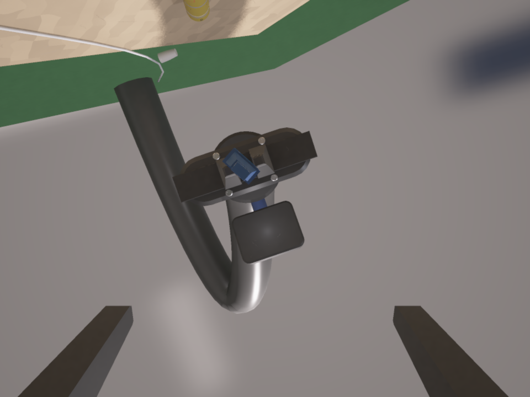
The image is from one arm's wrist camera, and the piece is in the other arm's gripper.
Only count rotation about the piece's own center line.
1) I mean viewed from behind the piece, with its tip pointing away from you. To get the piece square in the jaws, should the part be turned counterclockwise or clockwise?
Counterclockwise
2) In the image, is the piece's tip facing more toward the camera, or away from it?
Toward
